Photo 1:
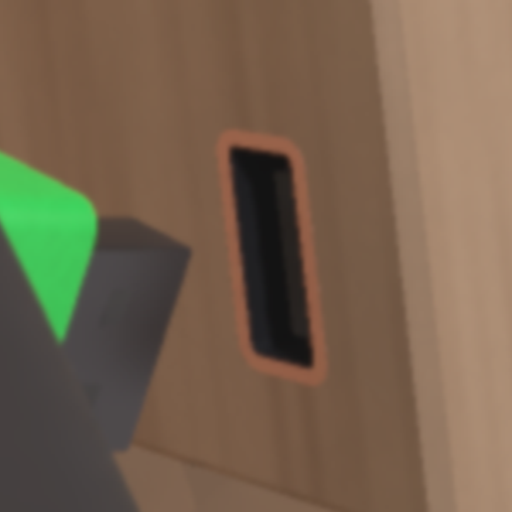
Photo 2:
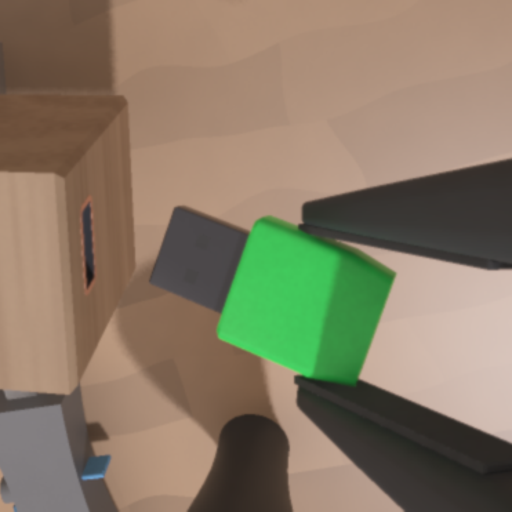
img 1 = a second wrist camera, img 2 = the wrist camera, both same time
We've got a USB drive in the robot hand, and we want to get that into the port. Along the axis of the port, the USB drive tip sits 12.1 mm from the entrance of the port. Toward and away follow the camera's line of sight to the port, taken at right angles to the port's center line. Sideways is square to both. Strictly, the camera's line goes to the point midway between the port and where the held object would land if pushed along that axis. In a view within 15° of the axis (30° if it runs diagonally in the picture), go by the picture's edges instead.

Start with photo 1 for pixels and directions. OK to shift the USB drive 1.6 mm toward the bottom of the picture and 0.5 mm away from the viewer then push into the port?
No. That move goes the wrong way. Tilt the USB drive's back end 10 deg toward the bottom of the picture and 17 deg away from the viewer, pivoting on its tip. Turn it 17 deg anticlockwise, as seen from its back end. Shift the USB drive 1.6 mm toward the top of the picture and 0.5 mm away from the viewer. Then slide it straight in.
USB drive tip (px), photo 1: [131, 333]
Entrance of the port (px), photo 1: [271, 255]
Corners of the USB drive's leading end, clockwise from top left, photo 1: [132, 215], [196, 249], [129, 453], [68, 415]
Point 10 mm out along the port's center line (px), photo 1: [143, 297]
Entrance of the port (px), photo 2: [88, 245]
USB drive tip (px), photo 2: [165, 243]
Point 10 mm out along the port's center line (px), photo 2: [153, 248]
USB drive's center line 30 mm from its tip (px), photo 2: [363, 323]
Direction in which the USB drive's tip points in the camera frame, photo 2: [-0.89, -0.32, 0.32]
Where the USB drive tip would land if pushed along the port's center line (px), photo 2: [85, 240]
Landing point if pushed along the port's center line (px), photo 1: [287, 281]
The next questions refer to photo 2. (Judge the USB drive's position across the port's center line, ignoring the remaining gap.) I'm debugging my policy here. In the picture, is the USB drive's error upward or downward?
Upward
